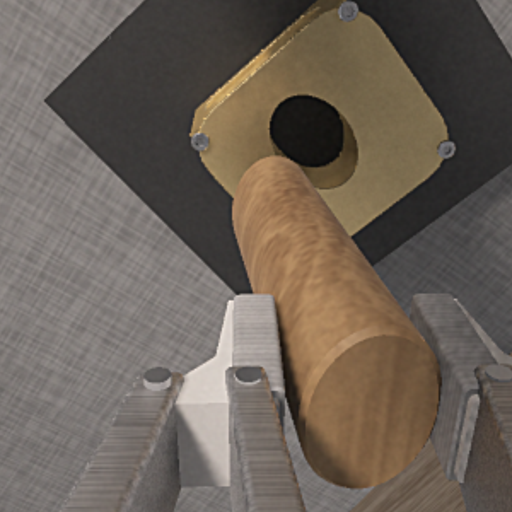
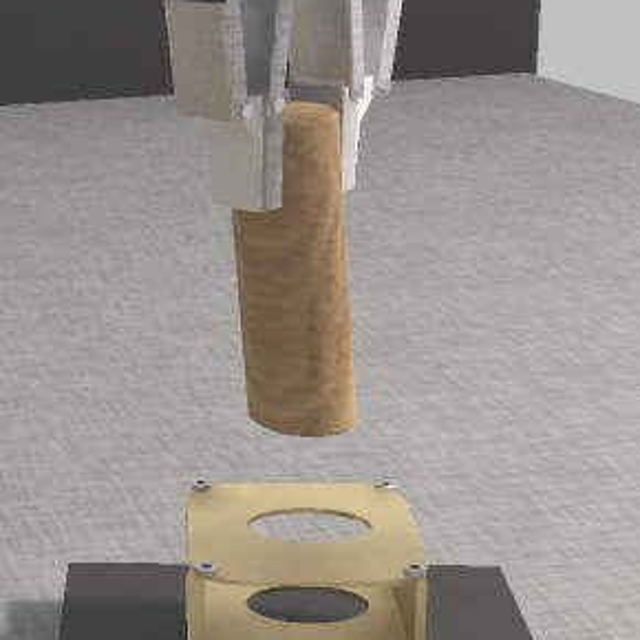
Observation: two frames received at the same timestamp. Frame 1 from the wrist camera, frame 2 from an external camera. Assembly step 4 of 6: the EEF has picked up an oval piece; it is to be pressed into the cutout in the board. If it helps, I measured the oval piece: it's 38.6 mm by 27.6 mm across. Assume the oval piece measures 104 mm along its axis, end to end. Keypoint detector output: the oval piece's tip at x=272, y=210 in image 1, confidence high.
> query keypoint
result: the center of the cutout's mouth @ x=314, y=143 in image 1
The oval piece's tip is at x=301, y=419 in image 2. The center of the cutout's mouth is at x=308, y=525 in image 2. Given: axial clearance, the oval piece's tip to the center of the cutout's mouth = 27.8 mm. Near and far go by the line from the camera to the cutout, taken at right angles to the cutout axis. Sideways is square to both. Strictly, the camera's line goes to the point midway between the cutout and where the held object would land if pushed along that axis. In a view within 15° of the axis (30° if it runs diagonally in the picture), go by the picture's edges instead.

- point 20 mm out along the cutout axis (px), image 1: x=322, y=158
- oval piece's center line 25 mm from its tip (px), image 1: x=287, y=241
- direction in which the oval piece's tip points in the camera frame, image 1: [-0.15, -0.45, 0.88]
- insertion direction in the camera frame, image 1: [-0.04, -0.44, 0.90]
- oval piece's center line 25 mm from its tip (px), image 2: x=296, y=348
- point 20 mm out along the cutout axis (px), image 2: x=309, y=466
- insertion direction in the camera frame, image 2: [0.04, 0.96, 0.28]
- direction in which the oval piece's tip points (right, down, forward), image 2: [0.13, 0.93, 0.34]
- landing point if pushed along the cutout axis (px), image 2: x=300, y=497
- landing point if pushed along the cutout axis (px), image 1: x=267, y=185

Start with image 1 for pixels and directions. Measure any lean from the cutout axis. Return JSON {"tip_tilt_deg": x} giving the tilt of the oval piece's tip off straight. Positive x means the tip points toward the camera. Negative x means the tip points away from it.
{"tip_tilt_deg": 3}

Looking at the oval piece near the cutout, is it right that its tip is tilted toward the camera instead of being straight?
Yes

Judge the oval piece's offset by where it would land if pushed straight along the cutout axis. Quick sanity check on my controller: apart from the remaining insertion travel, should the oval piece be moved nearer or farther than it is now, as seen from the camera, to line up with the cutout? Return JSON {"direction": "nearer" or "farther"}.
{"direction": "nearer"}

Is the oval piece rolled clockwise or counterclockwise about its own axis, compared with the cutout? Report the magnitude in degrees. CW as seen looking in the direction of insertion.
clockwise, 41°

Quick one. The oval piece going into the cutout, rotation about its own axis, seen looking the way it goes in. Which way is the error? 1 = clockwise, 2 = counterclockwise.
1

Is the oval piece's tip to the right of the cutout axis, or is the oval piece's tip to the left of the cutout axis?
left

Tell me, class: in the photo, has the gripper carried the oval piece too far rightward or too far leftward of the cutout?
It has carried it too far leftward.
